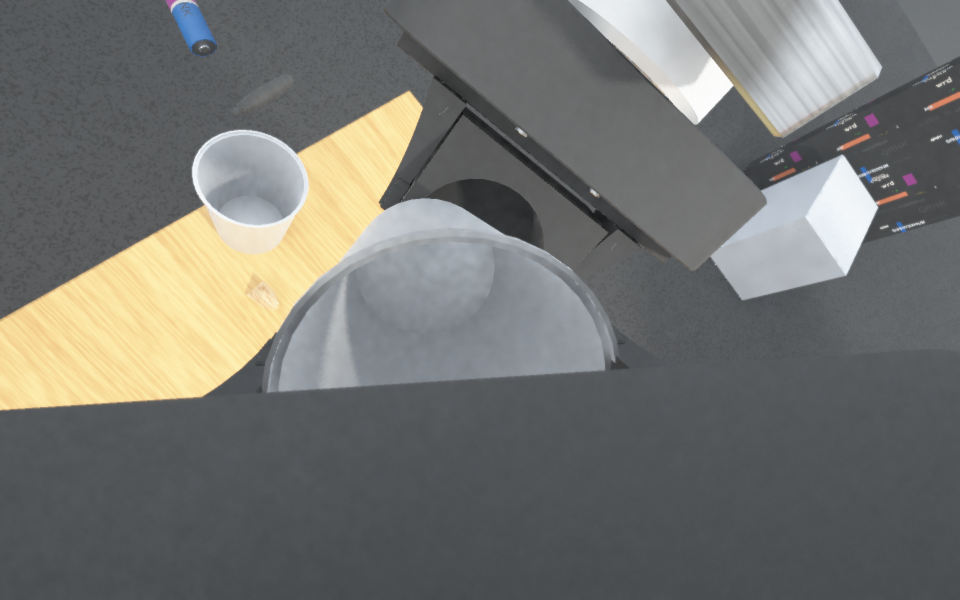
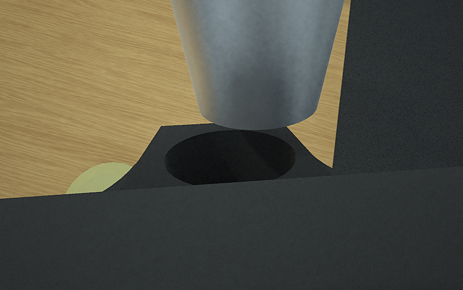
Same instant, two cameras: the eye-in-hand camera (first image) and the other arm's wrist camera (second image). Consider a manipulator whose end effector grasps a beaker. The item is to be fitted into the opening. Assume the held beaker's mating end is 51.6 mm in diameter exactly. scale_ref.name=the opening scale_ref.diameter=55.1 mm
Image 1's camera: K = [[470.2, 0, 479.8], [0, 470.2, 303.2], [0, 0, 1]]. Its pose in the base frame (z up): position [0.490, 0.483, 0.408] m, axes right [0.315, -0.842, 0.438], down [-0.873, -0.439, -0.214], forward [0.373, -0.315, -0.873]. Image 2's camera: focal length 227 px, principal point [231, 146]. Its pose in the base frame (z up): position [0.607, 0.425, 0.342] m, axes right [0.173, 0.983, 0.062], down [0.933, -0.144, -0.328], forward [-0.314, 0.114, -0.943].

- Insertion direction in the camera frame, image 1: [-0.02, -0.47, 0.88]
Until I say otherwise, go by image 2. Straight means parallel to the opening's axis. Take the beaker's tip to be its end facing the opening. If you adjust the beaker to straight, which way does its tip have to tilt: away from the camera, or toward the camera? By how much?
Toward the camera, 10 degrees
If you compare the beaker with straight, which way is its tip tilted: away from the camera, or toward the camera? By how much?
Away from the camera, 10 degrees
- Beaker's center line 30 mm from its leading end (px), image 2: [255, 25]
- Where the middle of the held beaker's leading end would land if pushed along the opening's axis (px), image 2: [256, 139]
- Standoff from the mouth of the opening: 19 mm
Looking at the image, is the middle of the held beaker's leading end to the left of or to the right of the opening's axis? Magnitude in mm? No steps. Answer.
Right, 12 mm
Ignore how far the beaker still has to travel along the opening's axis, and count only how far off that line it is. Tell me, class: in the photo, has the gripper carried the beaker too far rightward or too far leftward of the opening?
It has carried it too far rightward.
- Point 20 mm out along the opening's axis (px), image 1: [475, 268]
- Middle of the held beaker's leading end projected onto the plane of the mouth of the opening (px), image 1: [430, 251]
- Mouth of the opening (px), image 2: [229, 151]
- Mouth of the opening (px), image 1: [474, 248]
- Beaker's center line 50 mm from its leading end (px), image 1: [437, 328]
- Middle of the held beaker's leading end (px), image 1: [426, 270]
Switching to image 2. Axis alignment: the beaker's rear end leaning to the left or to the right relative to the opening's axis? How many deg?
Left, 2°
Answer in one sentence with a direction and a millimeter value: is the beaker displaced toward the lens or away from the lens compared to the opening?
It is displaced 13 mm away from the lens.
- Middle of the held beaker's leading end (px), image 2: [256, 101]
